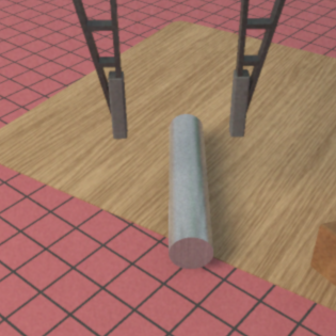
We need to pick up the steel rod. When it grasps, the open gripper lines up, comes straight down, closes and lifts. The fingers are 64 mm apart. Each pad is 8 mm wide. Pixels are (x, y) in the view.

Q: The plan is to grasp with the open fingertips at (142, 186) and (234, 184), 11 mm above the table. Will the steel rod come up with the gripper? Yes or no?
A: Yes
